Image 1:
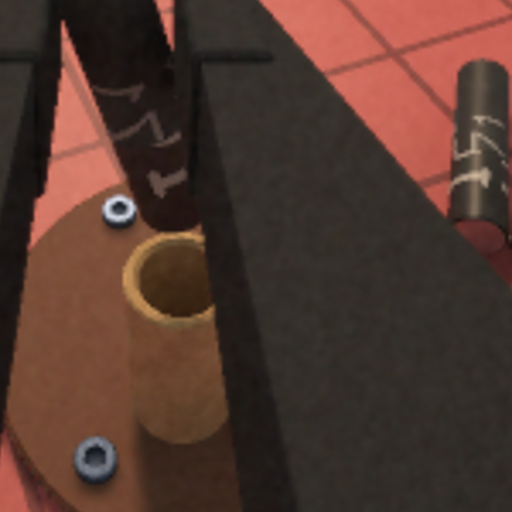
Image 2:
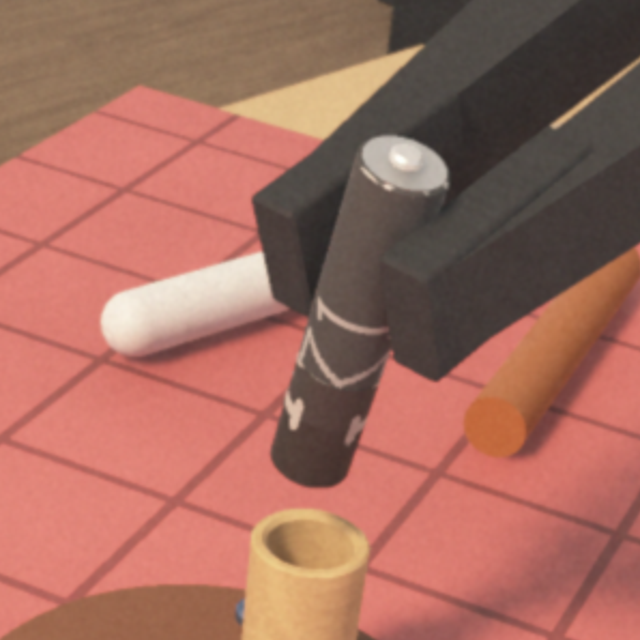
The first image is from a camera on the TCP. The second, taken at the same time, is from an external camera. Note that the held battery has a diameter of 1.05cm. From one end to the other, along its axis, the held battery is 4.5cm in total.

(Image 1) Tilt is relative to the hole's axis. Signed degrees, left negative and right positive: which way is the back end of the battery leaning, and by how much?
-13°
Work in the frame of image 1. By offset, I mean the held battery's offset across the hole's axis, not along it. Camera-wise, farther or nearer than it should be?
Farther
